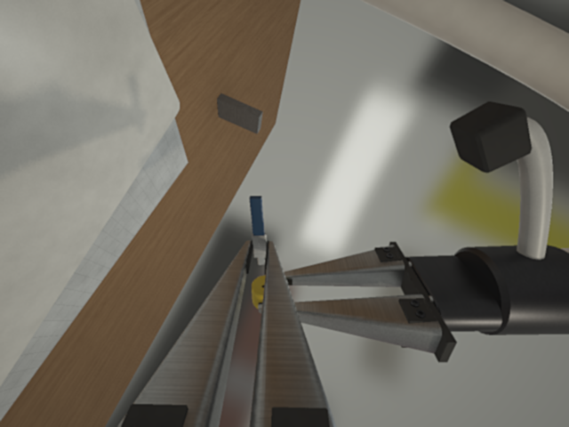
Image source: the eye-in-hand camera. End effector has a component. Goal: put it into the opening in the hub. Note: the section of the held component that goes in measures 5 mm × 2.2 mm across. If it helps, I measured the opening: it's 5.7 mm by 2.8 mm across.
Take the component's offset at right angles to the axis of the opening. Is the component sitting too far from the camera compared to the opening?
No

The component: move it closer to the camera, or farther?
Farther

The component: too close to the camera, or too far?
Too close

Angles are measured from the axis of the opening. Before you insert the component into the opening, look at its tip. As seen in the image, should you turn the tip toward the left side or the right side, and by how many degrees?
The left side, 2 degrees

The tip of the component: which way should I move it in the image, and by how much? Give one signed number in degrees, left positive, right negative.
2°

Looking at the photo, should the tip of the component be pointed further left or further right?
It should be pointed further left.

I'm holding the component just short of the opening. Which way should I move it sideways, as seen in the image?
Right.

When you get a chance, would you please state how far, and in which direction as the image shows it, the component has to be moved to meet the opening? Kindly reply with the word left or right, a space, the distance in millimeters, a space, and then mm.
right 2.3 mm

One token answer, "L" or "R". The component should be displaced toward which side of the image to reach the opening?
R
